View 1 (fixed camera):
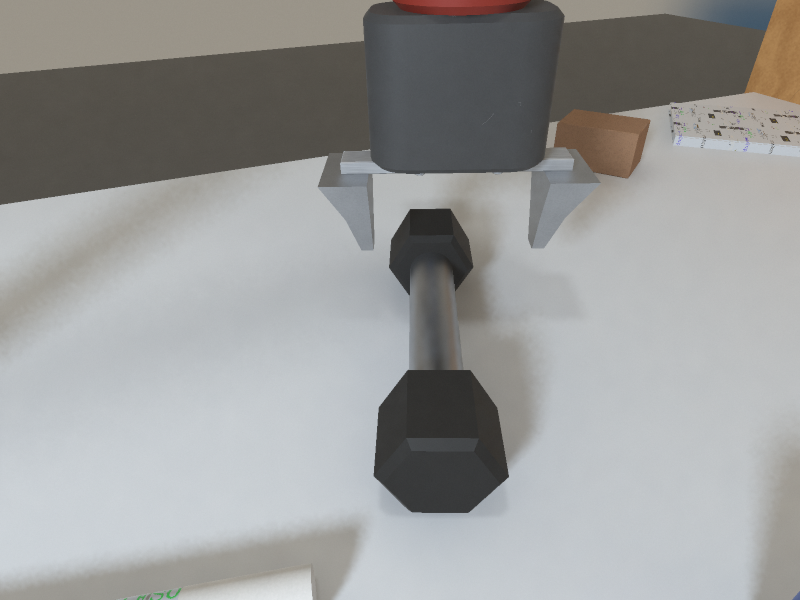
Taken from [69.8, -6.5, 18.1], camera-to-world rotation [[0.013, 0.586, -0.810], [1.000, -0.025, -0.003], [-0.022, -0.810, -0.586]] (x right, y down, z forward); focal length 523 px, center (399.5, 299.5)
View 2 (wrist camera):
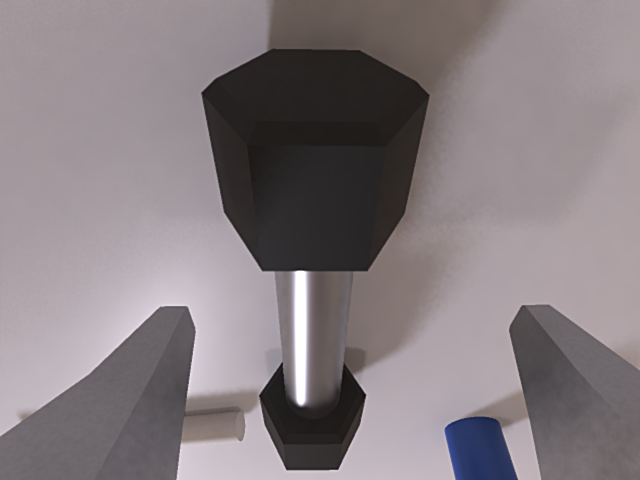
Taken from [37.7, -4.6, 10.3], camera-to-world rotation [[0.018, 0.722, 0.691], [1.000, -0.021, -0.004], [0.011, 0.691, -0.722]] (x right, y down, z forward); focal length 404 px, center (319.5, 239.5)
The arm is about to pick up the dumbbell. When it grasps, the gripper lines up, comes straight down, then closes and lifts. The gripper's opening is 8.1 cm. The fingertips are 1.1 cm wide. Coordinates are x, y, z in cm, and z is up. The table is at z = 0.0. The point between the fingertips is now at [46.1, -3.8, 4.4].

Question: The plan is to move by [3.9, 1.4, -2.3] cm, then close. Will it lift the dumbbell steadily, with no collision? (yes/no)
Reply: yes

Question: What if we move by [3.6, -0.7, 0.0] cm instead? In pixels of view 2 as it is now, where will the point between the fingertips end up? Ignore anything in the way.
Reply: [325, 385]

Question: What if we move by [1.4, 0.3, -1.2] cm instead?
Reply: [360, 310]
